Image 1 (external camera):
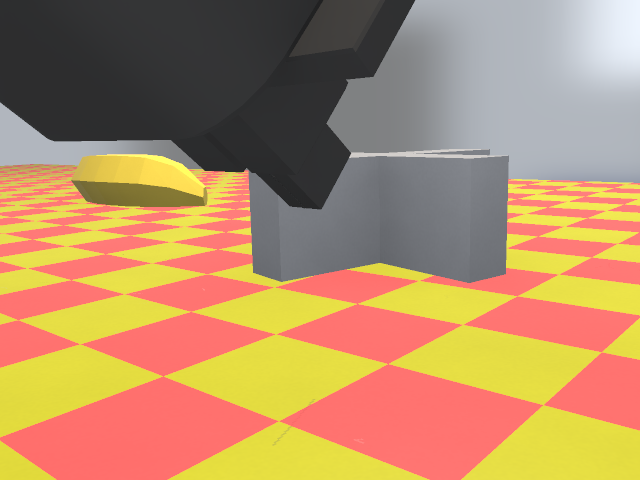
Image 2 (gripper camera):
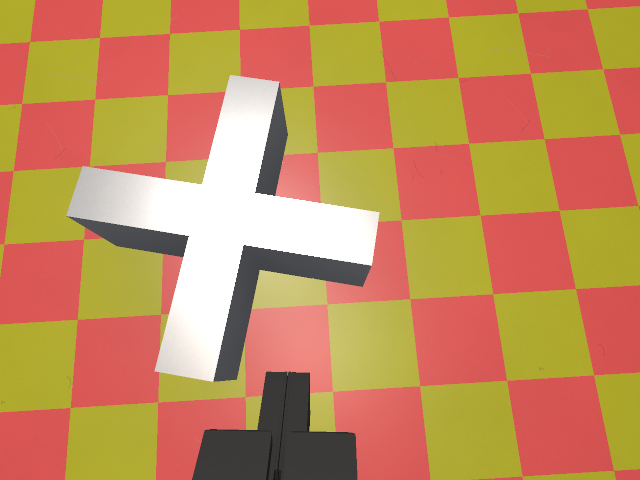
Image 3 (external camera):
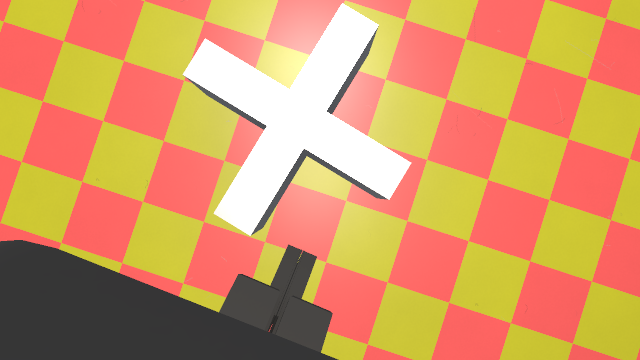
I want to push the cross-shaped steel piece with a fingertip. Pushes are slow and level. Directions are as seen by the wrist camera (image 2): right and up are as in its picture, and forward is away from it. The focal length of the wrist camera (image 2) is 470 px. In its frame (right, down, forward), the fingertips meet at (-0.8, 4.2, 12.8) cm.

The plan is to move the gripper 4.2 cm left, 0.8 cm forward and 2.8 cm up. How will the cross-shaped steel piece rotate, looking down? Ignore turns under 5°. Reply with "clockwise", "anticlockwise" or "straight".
clockwise

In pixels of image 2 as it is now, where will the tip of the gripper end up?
(146, 287)

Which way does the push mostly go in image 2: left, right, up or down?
left

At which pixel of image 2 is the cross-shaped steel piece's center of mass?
(233, 231)

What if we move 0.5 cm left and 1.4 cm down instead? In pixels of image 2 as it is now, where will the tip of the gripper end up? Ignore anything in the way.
(271, 443)

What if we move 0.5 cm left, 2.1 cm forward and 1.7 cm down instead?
(276, 425)

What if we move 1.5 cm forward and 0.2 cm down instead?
(292, 383)

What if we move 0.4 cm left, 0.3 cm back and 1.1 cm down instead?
(274, 439)

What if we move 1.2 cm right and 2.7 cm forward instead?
(329, 366)
